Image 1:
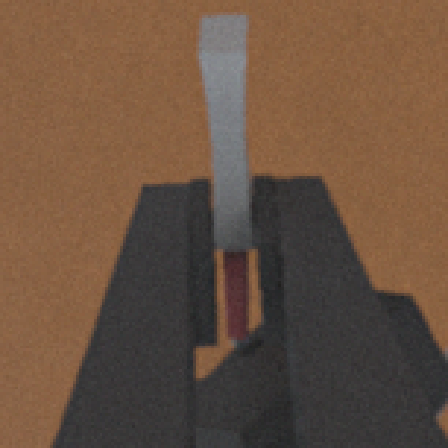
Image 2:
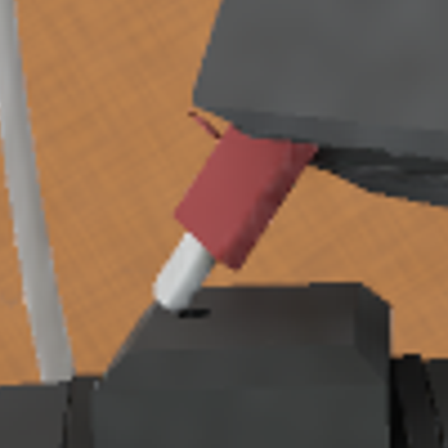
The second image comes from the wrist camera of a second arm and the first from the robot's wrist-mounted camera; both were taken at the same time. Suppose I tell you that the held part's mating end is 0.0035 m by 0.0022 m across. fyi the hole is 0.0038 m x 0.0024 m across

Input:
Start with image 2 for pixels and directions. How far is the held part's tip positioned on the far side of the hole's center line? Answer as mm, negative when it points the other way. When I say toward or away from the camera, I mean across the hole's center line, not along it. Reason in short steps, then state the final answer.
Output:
Image 2: leading end at [165, 303], hole at [194, 313]
Image 1: leading end at [240, 339], hole at [253, 346]
Let g be the gap along the axis, d the offset away from image 2's camera, and s the offset to the right in image 2
s ≈ -2.1 mm
In image 2 it looks 0.8 mm out along the axis: 0.98 g + 0.18 d = 0.8
In image 1 it looks -0.9 mm across the axis (right is positive): 0.81 d + 0.58 s = -0.9
Solving: g = 0.7 mm, d = 0.4 mm
Answer: 0.4
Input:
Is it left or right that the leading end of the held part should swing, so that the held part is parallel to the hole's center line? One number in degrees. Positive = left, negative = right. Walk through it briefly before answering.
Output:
Leading end at [165, 303]
10 mm back along its center line: [237, 191]
If it were straight, that would be at [160, 169]
The difference has a component of 76.6 px right
At about 13.46 px/mm, that's 76.6 / 13.46 = 5.7 mm
Its tail end leans asin(5.7 / 10) = 35° that way, so its leading end points left
Answer: -35
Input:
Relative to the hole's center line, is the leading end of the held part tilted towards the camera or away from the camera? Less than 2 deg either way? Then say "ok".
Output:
away
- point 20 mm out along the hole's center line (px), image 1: [175, 211]
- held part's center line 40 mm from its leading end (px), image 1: [227, 104]
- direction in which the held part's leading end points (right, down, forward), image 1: [0.04, 0.77, 0.63]
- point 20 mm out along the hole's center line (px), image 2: [183, 45]
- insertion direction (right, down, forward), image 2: [0.04, 1.00, 0.04]
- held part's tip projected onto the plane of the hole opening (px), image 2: [166, 313]
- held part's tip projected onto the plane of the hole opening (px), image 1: [243, 344]
